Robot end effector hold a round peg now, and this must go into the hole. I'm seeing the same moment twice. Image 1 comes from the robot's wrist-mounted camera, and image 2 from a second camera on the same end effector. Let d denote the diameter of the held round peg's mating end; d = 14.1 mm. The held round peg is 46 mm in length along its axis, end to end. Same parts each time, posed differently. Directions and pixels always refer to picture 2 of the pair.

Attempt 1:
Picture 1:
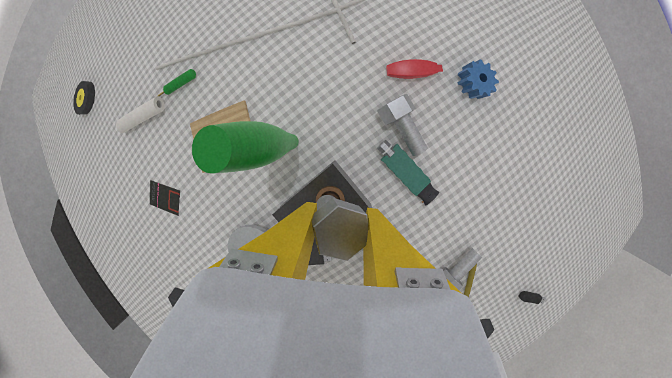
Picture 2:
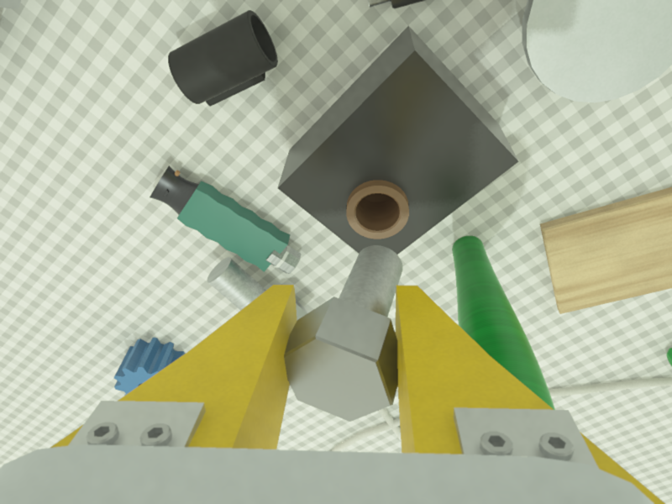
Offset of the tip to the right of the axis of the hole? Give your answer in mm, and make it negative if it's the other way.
+0.3

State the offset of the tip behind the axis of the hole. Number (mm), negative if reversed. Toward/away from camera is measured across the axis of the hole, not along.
+3.2

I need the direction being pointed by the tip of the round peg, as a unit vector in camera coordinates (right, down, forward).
[0.30, -0.57, 0.77]

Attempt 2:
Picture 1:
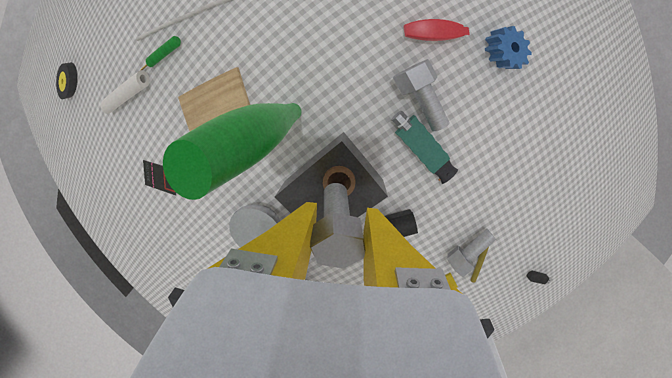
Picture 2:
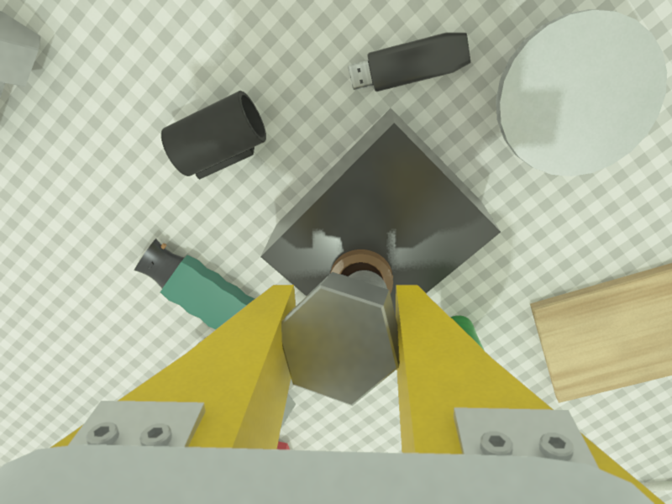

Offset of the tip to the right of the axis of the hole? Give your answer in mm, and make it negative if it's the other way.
+1.3

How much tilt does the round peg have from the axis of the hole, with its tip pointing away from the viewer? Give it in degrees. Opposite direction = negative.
+13

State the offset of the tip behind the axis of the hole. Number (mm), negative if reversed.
-2.0

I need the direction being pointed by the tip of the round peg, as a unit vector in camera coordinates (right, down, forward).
[0.19, -0.18, 0.96]

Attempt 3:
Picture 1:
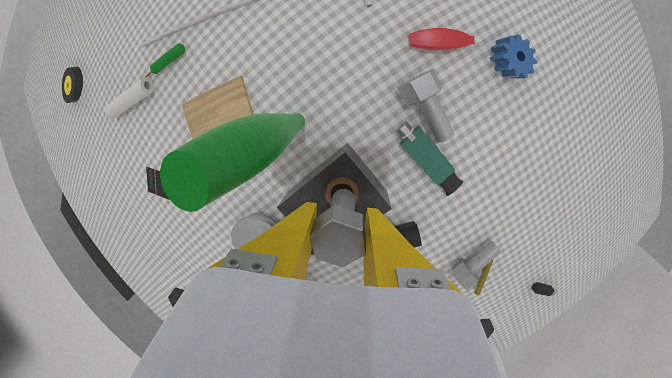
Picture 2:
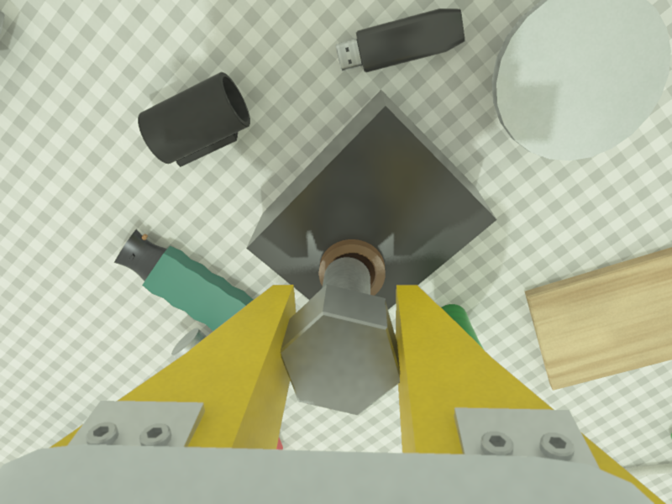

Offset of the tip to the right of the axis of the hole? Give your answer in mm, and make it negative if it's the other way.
-1.5

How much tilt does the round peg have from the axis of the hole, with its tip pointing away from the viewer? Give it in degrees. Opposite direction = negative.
+4

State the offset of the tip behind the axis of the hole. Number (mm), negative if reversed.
-0.8

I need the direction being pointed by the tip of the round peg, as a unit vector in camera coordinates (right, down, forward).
[0.05, -0.38, 0.92]
